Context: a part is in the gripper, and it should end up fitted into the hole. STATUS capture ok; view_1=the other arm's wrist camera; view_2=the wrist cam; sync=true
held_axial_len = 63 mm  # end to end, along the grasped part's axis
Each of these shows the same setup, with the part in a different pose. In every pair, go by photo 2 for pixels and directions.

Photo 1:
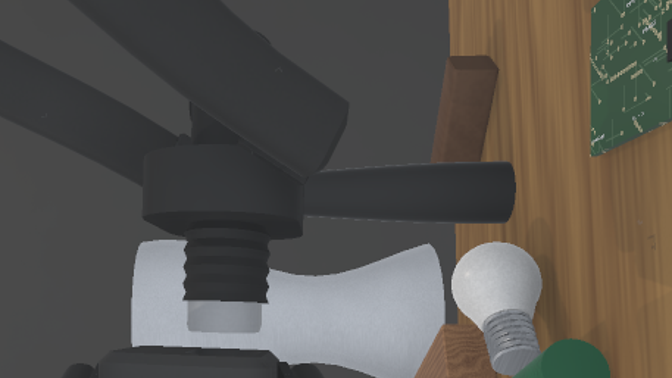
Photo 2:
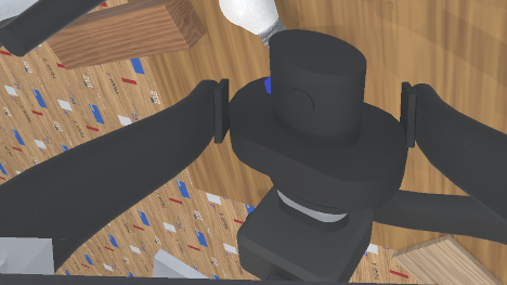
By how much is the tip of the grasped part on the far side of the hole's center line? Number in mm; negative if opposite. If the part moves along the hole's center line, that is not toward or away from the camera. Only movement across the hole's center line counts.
0
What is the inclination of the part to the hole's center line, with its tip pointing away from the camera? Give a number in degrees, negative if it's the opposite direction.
0
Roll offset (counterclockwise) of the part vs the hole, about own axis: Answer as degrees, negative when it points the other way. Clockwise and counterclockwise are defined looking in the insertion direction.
0
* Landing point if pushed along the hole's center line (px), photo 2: [313, 205]
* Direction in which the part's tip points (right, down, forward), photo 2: [0.00, 0.80, 0.60]

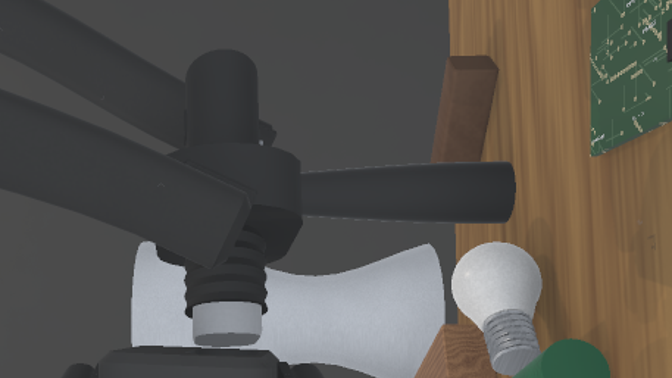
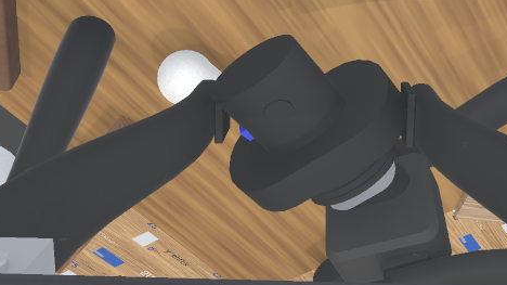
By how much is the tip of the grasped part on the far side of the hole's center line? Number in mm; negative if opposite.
1
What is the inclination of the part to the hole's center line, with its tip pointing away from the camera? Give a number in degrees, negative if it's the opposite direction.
1
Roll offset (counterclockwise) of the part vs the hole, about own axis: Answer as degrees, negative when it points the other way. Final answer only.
10
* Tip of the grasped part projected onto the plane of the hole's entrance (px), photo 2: [364, 187]
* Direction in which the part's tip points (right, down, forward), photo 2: [0.55, 0.65, 0.53]

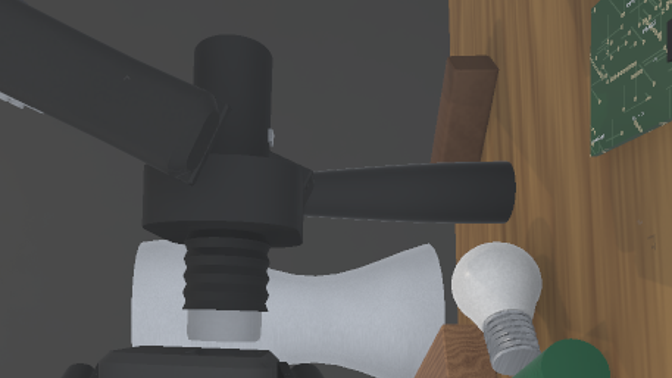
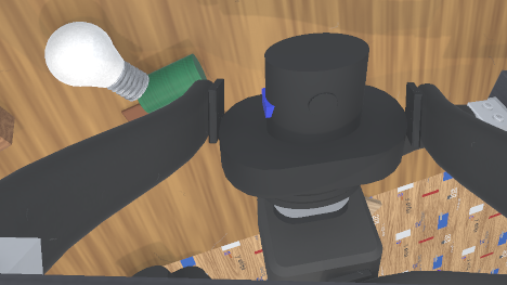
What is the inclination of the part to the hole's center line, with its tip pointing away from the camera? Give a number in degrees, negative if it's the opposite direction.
0
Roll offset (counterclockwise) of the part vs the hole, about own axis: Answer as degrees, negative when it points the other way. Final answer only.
0
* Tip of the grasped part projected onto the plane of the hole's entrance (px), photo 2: [310, 202]
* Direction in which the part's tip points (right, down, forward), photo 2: [-0.02, 0.80, 0.60]

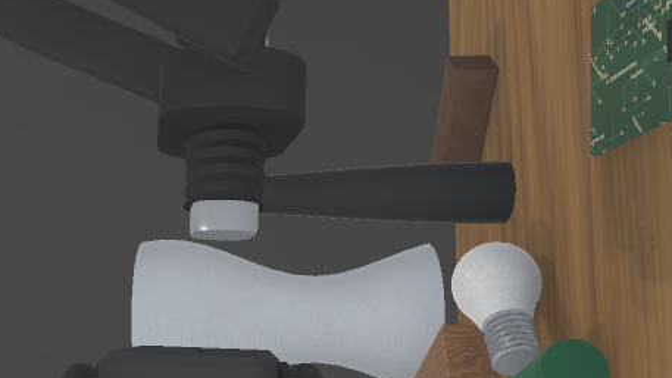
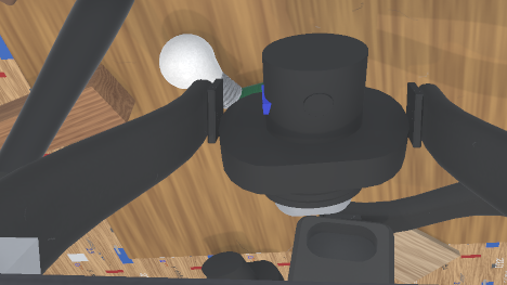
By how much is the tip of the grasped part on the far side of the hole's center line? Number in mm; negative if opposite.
-2
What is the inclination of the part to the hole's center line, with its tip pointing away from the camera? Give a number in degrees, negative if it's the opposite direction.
0
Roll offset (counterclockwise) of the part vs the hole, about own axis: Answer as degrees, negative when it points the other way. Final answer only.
13
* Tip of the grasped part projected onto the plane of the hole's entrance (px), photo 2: [312, 244]
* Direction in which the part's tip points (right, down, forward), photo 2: [0.00, 0.80, 0.60]

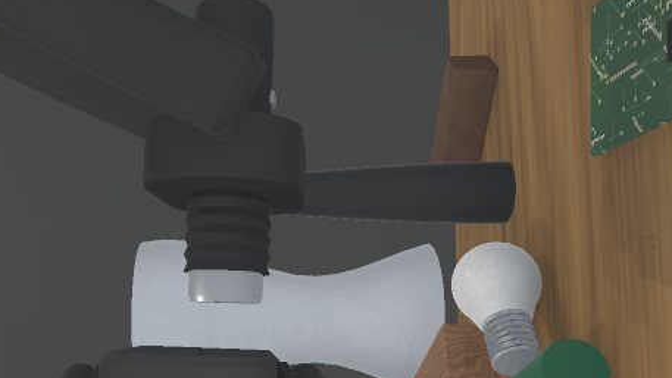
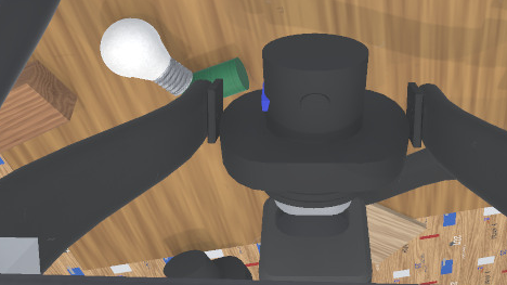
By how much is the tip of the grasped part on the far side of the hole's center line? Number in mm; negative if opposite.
0
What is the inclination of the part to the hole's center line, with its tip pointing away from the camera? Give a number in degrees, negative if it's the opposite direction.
0
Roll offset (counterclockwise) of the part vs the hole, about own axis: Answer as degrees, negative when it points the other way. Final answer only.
0
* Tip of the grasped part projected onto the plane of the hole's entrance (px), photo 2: [312, 217]
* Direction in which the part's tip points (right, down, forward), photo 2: [0.00, 0.80, 0.60]

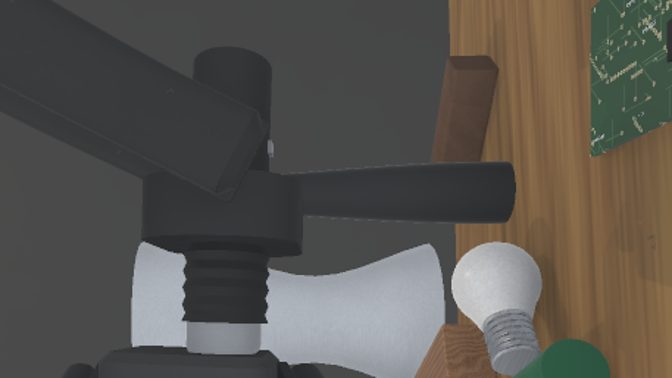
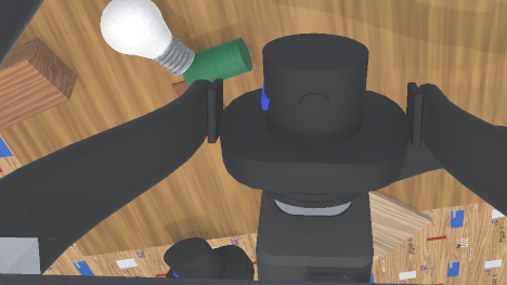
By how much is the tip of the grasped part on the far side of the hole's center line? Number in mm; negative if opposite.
0
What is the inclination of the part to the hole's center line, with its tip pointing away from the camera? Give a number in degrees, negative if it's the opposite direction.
0
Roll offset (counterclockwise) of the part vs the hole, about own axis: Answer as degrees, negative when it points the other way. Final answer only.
0
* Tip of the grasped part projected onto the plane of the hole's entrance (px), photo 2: [313, 197]
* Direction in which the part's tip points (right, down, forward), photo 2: [0.00, 0.80, 0.60]
